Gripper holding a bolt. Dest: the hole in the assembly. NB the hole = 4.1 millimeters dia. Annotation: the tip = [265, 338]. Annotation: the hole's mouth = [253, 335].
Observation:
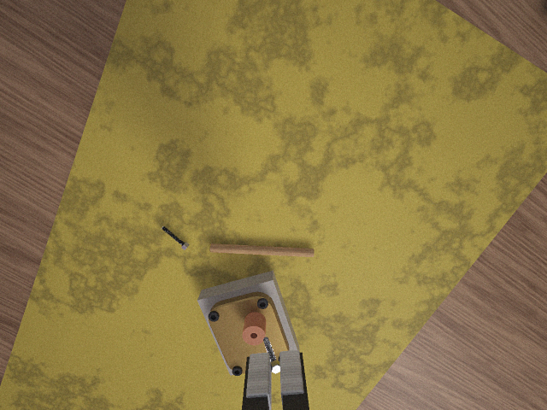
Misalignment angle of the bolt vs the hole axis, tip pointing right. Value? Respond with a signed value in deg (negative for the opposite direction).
-16.4
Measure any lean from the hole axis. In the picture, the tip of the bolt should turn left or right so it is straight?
right
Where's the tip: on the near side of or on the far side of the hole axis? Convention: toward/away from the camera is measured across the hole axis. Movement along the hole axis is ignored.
Near side
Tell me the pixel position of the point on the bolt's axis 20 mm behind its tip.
[276, 369]
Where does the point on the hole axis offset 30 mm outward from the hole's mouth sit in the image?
[249, 378]
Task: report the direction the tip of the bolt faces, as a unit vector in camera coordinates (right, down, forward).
[-0.27, -0.28, 0.92]
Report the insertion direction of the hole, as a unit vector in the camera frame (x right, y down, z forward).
[0.01, -0.29, 0.96]
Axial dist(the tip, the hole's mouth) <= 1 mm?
No
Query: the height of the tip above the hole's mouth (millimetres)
18.6 mm
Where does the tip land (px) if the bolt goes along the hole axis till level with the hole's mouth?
[266, 316]
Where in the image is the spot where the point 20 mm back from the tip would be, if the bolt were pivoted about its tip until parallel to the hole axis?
[264, 370]
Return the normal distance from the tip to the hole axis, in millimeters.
16.0 mm
